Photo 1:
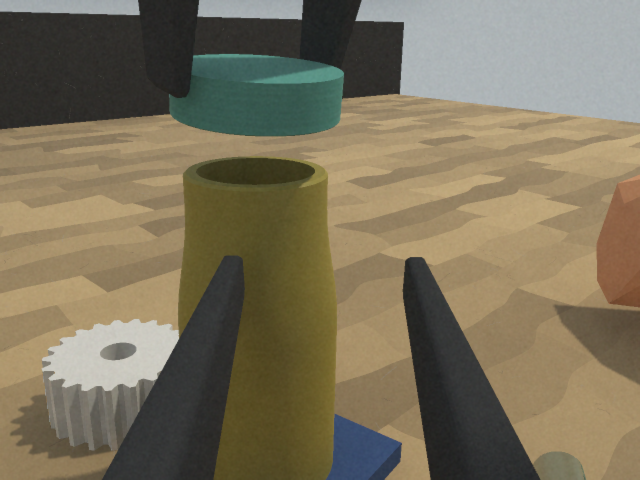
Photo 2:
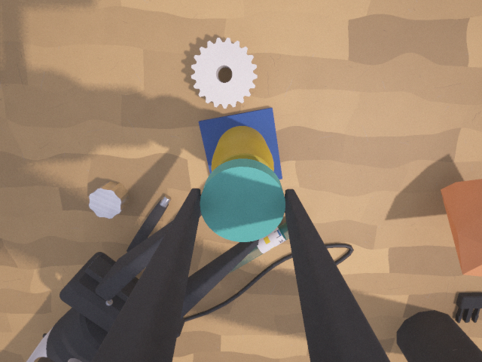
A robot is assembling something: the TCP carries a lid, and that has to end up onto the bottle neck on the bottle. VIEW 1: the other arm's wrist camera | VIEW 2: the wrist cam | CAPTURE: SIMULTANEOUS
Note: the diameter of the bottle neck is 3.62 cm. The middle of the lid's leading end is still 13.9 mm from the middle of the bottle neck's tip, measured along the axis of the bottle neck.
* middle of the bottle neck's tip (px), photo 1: [256, 170]
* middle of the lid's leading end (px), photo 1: [256, 114]
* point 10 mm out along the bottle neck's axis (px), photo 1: [255, 130]
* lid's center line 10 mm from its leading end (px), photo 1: [257, 72]
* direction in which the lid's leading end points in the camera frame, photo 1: [-0.07, 0.91, 0.41]
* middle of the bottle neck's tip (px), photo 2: [243, 185]
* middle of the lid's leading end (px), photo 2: [242, 196]
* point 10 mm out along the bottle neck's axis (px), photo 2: [243, 191]
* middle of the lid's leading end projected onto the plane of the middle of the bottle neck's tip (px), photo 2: [242, 186]
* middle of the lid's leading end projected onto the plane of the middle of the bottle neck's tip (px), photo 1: [257, 171]

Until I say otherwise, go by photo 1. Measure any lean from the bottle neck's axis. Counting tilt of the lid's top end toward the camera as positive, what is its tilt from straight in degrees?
5°

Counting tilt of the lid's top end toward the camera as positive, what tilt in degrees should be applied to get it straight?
-5°

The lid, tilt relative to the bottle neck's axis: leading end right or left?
left

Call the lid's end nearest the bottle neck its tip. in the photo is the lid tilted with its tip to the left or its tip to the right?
left

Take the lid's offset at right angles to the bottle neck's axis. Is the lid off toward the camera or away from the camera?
toward the camera

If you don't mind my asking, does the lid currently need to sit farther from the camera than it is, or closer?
farther

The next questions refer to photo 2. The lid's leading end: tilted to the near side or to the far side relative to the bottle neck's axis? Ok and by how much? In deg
near side, 5°

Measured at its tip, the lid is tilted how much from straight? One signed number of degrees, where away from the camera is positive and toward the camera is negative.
-5°

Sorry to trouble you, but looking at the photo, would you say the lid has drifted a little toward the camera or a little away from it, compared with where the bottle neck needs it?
away

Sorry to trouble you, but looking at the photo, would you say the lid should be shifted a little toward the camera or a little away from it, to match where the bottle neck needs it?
toward
